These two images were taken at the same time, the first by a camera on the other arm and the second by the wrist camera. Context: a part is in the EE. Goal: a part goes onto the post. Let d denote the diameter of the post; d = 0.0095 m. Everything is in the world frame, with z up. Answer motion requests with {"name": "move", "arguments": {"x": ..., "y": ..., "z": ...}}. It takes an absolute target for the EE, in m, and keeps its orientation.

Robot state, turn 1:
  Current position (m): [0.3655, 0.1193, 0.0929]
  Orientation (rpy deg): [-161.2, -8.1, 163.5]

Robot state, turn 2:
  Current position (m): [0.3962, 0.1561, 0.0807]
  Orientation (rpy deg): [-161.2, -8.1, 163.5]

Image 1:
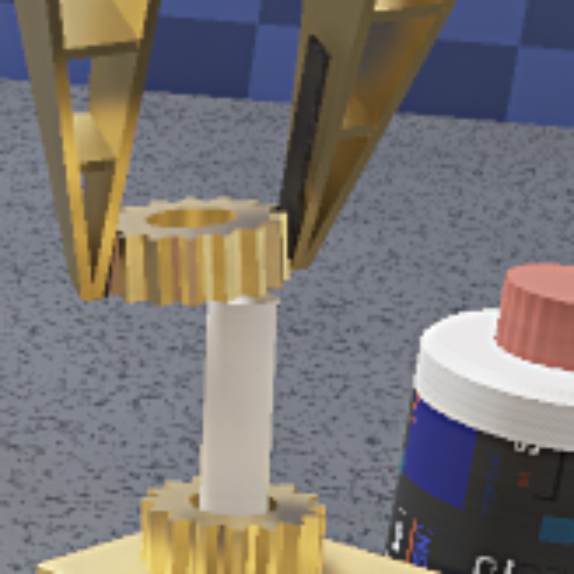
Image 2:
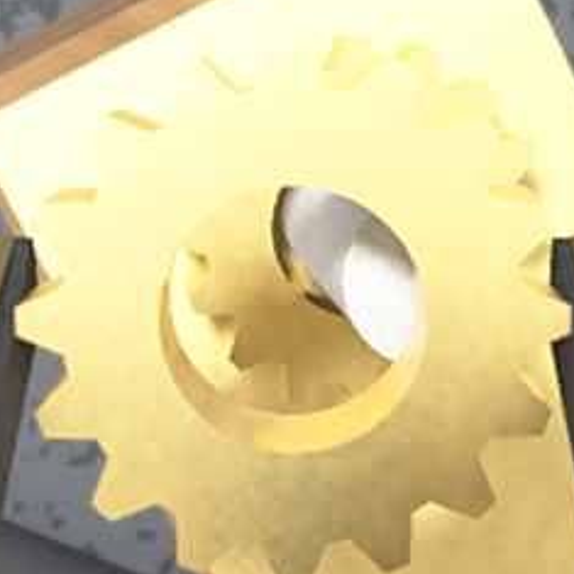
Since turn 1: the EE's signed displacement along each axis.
[0.0307, 0.0368, -0.0122]
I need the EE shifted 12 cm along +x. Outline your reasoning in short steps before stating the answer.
Now at [0.3962, 0.1561, 0.0807]
Move by [0.1200, 0.0000, 0.0000]
x: 0.3962 + 0.1200 = 0.5162
y: 0.1561 + 0.0000 = 0.1561
z: 0.0807 + 0.0000 = 0.0807
So: {"name": "move", "arguments": {"x": 0.5162, "y": 0.1561, "z": 0.0807}}
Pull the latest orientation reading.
[-161.2, -8.1, 163.5]
